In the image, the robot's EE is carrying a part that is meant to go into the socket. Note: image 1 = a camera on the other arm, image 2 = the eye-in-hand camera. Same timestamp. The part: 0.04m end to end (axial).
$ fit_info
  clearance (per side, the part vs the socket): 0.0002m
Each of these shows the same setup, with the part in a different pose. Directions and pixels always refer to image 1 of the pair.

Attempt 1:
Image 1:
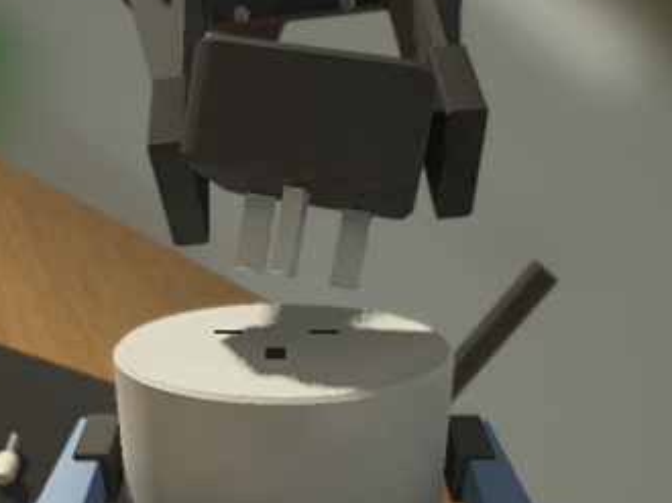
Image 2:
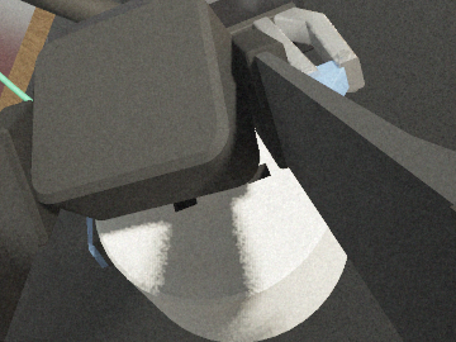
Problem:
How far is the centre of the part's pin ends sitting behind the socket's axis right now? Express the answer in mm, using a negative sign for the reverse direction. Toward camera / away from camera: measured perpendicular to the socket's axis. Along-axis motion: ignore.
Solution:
+2.2
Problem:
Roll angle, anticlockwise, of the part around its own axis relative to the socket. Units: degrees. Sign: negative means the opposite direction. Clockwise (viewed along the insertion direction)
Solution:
-11
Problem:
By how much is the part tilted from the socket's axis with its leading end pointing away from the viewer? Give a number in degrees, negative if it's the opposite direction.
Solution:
-12
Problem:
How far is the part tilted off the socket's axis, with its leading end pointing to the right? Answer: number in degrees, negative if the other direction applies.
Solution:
-10
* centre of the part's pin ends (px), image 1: (289, 277)
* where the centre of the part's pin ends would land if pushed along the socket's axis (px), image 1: (288, 340)
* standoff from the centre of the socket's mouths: 14.0 mm

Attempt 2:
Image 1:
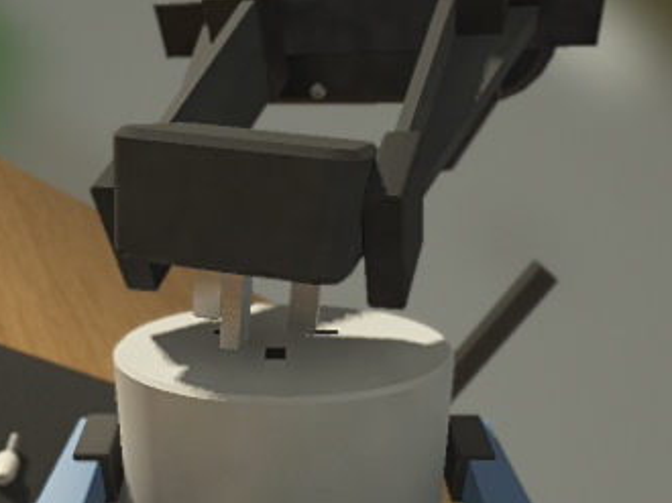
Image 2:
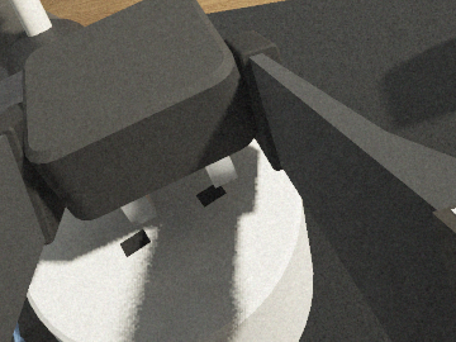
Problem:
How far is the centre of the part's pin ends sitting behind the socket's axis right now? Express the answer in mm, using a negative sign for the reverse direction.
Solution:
-1.3
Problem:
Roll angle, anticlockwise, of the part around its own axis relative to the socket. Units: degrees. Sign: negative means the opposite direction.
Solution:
-12
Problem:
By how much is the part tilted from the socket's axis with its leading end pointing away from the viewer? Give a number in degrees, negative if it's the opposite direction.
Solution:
+2
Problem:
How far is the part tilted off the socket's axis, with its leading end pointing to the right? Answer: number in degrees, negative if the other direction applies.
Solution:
-5
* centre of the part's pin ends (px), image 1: (243, 335)
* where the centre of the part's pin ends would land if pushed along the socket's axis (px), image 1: (244, 345)
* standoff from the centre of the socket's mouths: 2.2 mm

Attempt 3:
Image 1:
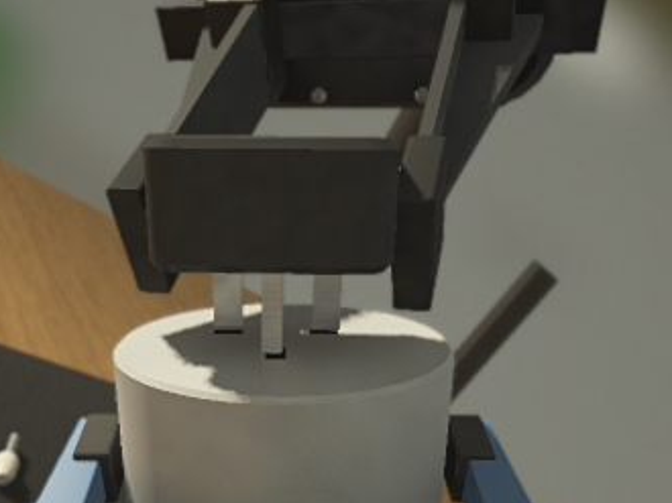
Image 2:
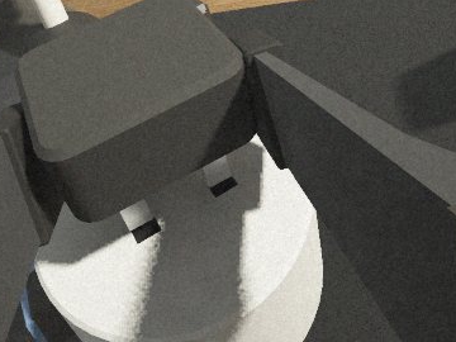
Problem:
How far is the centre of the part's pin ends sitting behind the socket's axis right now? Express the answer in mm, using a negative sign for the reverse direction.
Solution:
-2.1
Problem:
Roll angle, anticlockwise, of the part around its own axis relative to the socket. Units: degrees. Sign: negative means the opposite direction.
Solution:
-3
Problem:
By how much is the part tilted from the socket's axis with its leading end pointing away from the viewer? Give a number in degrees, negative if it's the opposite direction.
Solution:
0
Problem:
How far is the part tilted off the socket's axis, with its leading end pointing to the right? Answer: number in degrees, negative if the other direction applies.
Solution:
0
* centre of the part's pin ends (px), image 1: (275, 339)
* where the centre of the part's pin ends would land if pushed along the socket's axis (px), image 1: (275, 345)
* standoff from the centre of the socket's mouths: 1.5 mm
